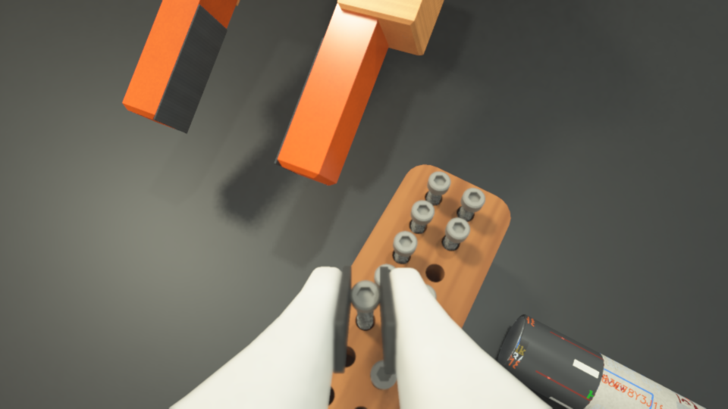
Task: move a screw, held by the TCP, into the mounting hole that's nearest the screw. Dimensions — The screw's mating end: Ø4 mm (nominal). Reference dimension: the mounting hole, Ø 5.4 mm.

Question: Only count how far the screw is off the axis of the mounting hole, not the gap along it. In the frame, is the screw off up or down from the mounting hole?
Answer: down

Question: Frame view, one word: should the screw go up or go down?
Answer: up
